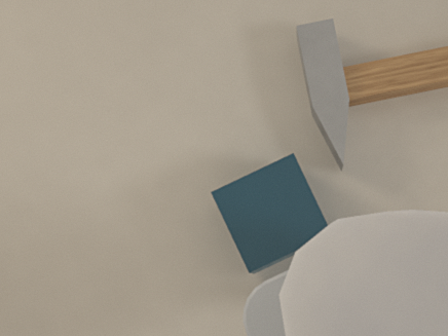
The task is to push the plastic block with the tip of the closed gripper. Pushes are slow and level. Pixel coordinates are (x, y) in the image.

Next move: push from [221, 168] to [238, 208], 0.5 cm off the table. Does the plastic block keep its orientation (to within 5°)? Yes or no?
No
